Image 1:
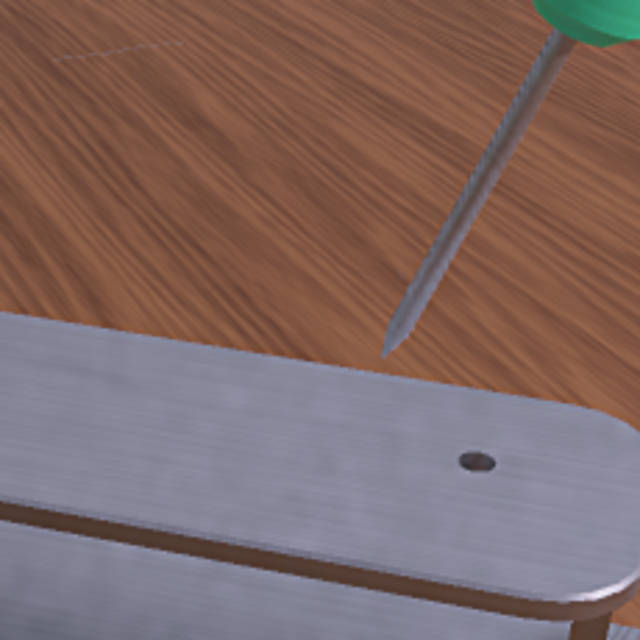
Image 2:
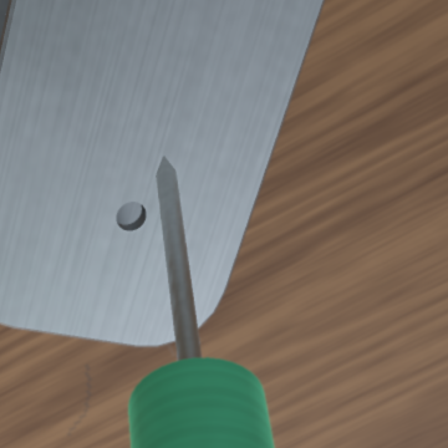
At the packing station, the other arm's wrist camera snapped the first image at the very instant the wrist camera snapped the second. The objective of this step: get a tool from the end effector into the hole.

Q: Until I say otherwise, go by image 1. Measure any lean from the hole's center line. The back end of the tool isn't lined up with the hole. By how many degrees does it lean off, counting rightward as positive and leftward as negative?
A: +20.6°
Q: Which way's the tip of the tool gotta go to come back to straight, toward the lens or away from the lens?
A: Toward
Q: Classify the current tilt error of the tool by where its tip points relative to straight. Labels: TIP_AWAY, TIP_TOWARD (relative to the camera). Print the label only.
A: TIP_AWAY
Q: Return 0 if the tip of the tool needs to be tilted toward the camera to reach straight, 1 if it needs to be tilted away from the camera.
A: 0
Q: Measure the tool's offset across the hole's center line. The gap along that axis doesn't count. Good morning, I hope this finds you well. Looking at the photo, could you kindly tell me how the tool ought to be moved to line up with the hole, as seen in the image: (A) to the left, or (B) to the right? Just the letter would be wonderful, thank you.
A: B
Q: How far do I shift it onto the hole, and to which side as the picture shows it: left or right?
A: 9.0 mm to the right
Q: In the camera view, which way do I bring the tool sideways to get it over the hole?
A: To the right
